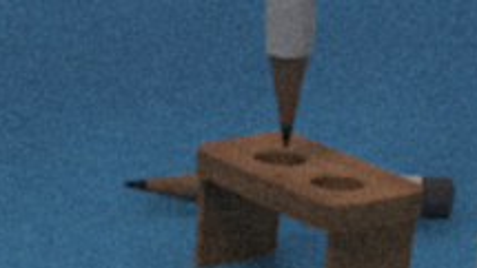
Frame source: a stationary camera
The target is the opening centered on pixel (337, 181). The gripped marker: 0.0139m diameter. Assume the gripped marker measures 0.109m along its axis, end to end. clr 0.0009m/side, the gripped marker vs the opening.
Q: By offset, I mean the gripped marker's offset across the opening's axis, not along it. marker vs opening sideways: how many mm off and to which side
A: 15.8 mm, left
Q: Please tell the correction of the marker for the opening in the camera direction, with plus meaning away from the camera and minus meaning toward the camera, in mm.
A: -13.2 mm
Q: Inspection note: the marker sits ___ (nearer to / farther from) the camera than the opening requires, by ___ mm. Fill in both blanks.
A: Farther from, 13.2 mm
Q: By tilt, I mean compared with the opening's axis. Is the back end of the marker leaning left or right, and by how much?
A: Left, 3°
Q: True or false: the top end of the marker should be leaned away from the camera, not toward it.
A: True
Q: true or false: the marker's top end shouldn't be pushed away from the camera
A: false
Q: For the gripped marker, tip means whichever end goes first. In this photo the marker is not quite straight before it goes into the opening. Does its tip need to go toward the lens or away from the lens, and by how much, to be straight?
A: Toward the lens, 5°
